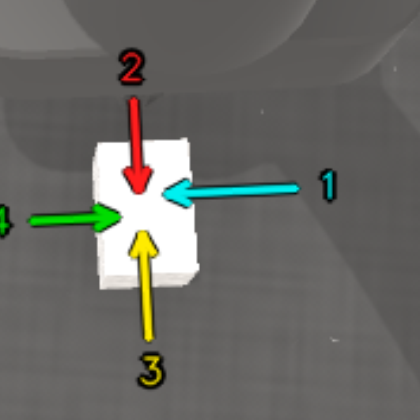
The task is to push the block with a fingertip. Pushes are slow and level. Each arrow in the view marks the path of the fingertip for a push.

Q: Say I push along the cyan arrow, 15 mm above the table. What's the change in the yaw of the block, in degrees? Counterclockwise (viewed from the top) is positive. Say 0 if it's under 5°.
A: 12

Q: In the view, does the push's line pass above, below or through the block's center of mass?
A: Above it

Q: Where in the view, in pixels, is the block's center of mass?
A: (142, 215)

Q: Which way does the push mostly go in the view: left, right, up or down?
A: left

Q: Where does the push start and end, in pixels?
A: From (295, 188) to (168, 194)
